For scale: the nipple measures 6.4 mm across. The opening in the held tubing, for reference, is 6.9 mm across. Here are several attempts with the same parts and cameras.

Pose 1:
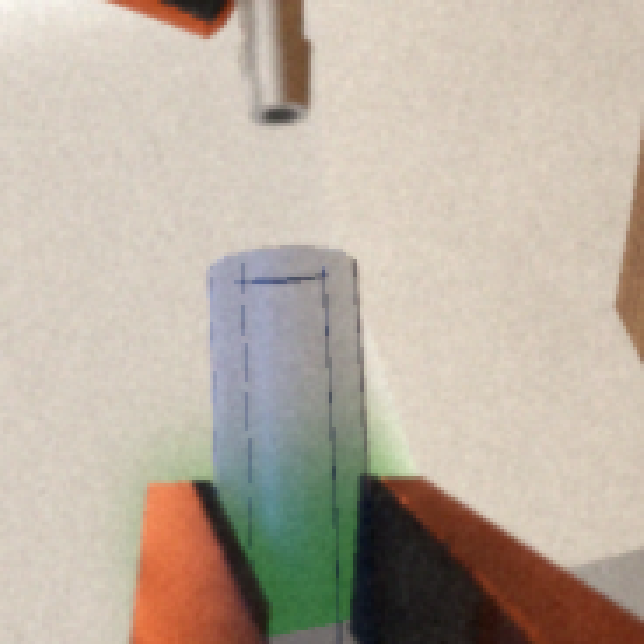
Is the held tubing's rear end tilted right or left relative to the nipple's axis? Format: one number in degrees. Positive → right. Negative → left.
0

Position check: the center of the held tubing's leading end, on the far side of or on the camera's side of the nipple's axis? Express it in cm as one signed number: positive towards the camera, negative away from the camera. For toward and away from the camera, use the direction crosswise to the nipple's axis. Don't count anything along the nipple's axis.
-0.4

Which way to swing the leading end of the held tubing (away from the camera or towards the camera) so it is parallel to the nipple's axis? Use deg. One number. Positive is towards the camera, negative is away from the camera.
-2

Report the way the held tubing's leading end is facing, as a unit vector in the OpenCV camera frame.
[0.00, -0.95, 0.32]

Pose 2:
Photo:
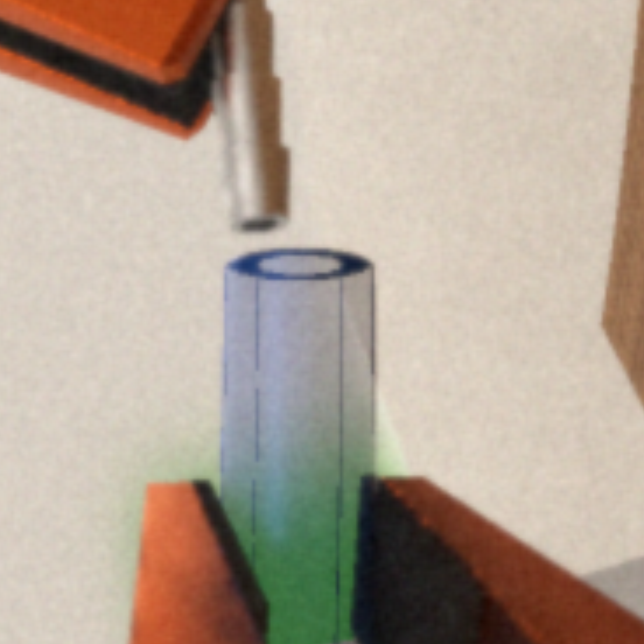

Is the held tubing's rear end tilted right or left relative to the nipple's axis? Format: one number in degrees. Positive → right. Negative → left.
-6

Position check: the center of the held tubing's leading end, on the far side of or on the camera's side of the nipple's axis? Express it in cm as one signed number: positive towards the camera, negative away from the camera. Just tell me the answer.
+0.1

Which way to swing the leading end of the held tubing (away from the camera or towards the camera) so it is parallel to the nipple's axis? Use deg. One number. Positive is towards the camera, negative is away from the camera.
-4

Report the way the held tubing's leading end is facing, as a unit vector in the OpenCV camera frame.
[0.05, -0.96, 0.28]

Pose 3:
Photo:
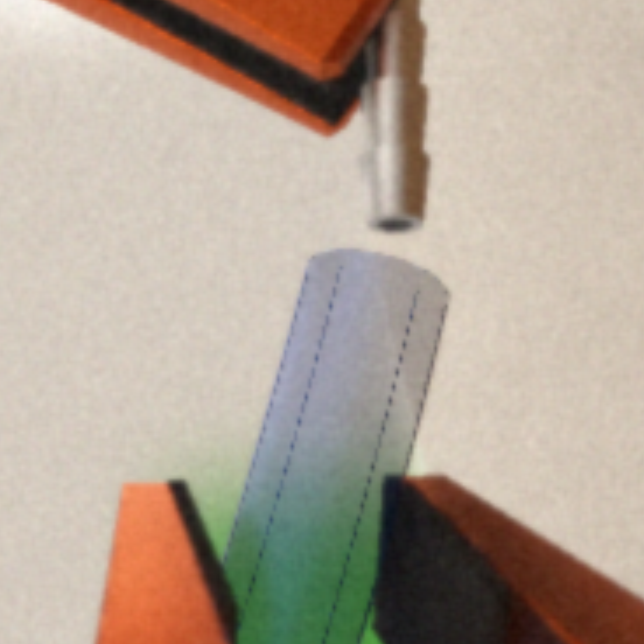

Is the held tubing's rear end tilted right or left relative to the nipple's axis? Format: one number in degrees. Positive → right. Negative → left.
-13

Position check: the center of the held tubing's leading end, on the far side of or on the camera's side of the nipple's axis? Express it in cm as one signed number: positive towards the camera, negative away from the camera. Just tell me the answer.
+0.3

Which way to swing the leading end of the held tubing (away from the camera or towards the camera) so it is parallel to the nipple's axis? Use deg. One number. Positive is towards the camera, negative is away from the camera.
+4

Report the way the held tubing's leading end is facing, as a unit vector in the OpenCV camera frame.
[0.32, -0.89, 0.34]

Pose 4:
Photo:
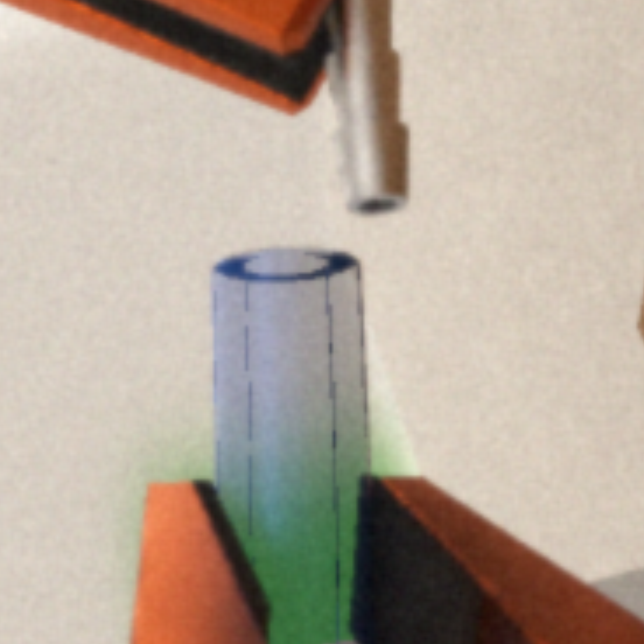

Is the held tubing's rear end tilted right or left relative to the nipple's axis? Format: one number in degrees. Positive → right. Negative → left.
-1

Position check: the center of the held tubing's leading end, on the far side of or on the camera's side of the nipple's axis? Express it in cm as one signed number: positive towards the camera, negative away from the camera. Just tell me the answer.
-0.4

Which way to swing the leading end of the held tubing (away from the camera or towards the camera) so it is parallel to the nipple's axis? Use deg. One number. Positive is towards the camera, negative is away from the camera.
-3

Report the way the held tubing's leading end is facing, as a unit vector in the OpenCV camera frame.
[0.01, -0.95, 0.30]

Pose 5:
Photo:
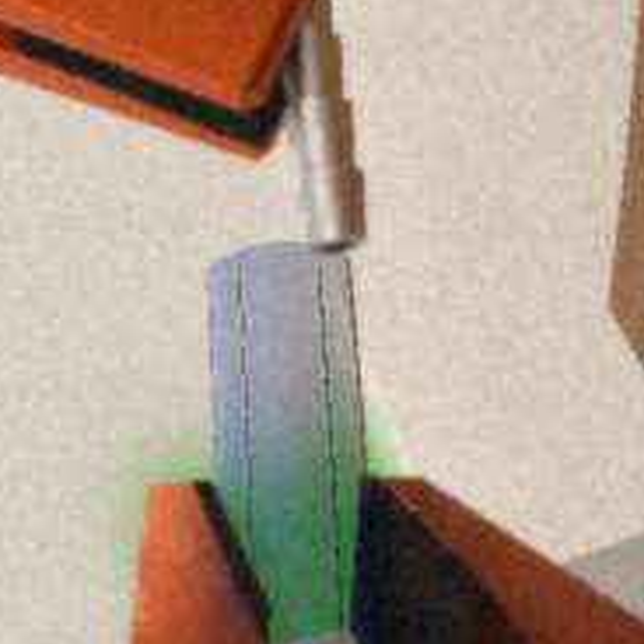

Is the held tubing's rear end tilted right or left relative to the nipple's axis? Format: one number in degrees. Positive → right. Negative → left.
-3

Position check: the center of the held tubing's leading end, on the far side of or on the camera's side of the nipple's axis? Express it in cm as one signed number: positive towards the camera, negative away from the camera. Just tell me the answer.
+0.1

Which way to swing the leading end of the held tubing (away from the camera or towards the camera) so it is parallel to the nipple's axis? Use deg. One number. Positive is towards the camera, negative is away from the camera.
+7

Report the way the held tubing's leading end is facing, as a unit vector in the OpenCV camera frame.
[0.01, -0.89, 0.45]

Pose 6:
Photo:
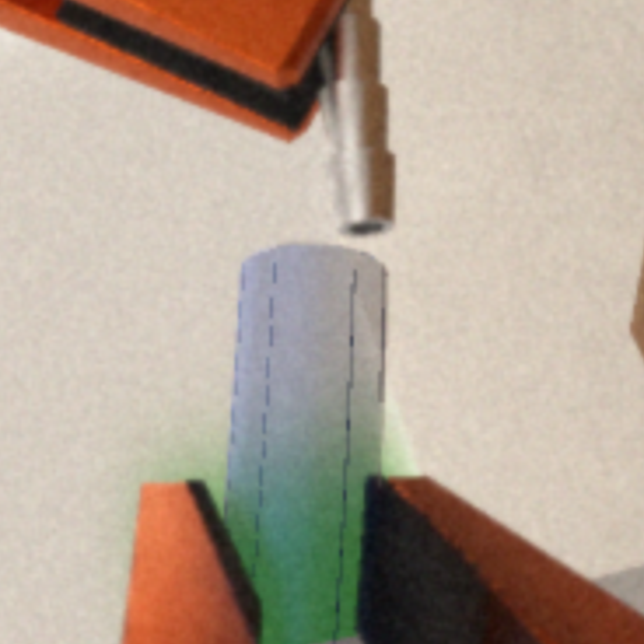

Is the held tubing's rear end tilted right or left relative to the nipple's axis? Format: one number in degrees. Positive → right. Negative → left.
-6

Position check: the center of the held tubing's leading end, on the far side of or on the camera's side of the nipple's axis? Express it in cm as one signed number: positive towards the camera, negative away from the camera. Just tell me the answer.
+0.3

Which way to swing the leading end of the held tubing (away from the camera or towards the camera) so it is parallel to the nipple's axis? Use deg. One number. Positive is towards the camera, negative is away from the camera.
+4

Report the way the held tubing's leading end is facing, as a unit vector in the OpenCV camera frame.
[0.11, -0.92, 0.38]

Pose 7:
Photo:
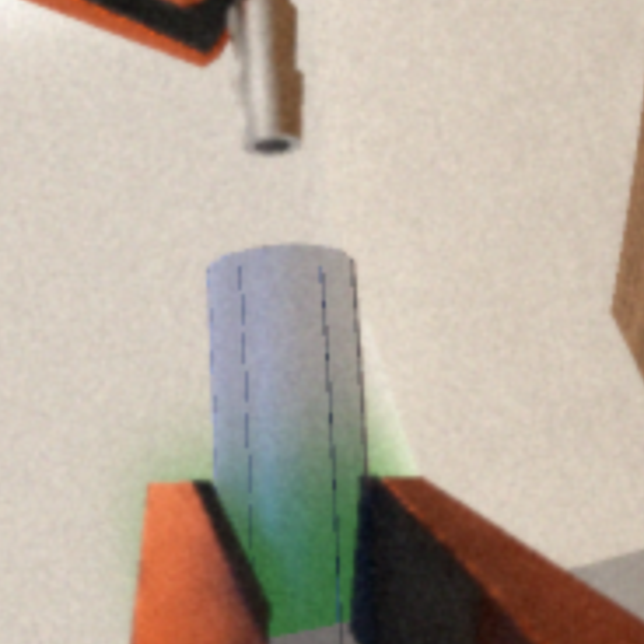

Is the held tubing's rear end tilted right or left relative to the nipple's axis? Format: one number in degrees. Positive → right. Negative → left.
0

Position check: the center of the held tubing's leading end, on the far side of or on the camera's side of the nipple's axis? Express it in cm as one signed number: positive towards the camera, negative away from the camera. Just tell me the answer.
0.0

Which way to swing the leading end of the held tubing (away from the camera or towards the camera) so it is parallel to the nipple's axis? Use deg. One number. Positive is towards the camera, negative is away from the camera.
0

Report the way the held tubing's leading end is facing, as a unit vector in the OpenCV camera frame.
[0.00, -0.94, 0.35]

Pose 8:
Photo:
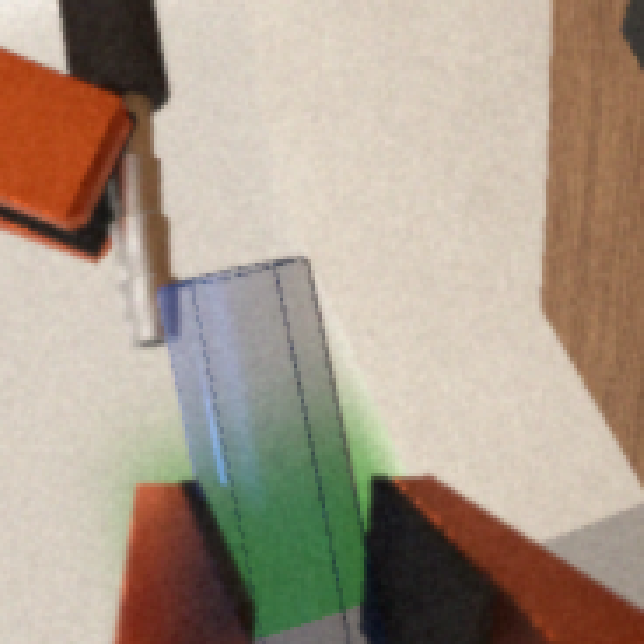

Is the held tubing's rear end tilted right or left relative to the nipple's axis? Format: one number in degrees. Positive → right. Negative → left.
+3

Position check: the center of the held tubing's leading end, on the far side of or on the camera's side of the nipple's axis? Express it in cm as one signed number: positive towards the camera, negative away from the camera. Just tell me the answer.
+3.0

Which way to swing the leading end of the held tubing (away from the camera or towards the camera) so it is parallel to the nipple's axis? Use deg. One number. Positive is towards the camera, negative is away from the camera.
-12

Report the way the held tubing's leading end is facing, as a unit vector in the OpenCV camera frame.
[-0.19, -0.97, 0.15]
